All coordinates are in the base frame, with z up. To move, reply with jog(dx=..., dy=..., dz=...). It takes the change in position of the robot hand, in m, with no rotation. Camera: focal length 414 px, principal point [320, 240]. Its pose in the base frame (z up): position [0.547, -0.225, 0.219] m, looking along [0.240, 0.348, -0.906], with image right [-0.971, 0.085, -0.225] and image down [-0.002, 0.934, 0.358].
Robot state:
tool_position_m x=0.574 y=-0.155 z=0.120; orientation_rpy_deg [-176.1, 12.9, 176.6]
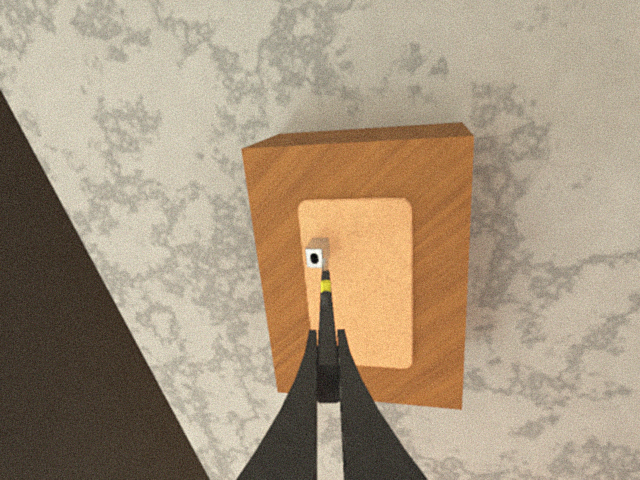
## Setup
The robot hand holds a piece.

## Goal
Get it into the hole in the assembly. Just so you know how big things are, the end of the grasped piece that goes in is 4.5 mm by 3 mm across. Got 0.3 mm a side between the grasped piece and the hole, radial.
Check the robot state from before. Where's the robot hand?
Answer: x=0.574 y=-0.155 z=0.120
